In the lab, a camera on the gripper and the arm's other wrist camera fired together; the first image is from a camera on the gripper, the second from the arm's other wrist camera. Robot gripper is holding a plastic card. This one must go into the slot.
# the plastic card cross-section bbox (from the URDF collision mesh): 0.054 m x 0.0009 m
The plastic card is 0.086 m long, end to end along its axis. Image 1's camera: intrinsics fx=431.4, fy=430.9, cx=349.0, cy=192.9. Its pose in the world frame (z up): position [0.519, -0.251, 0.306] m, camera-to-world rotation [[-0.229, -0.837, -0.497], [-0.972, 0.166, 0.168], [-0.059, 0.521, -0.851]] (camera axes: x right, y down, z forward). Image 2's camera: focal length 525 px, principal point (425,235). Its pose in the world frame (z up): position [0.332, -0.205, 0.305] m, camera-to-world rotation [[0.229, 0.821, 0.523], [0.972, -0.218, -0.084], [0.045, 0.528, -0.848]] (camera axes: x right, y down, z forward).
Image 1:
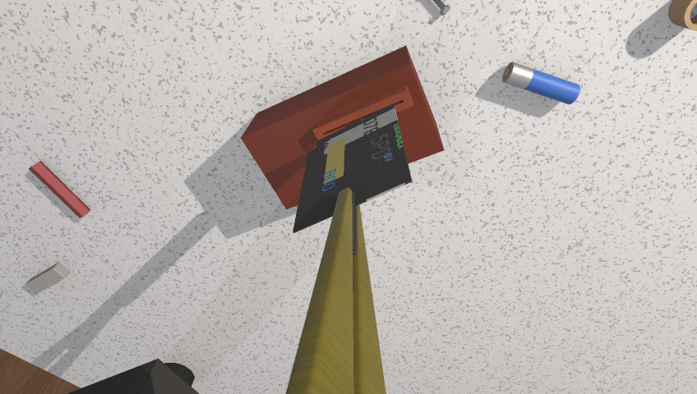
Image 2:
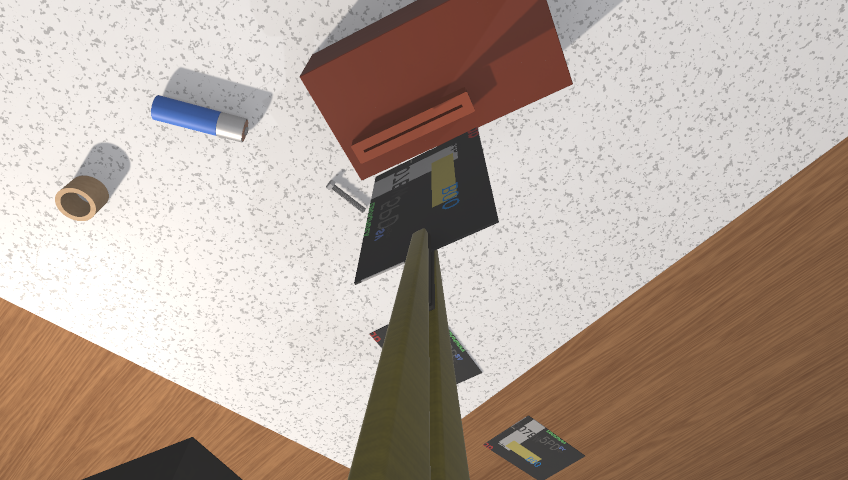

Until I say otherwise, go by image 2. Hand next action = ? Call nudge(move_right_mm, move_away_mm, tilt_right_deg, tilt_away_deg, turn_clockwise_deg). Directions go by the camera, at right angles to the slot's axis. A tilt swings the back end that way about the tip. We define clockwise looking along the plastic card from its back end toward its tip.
nudge(-5.4, -4.5, 3, 0, 3)
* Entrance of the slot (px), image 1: (362,118)
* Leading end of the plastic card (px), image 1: (351,124)
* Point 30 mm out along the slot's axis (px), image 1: (360,138)
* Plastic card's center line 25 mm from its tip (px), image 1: (350,143)
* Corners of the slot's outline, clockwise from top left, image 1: (323,133), (401,100), (402,102), (324,135)
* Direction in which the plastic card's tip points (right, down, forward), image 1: [0.01, -0.53, 0.85]
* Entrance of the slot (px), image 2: (412,129)
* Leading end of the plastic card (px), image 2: (425,152)
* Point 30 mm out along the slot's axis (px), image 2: (413,152)
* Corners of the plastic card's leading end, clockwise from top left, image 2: (378,175), (474,127), (475,129), (379,176)
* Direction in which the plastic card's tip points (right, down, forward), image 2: [0.01, -0.53, 0.85]
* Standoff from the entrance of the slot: 21.0 mm
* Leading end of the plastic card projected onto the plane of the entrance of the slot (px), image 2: (423,136)
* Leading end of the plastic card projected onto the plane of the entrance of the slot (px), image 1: (352,111)
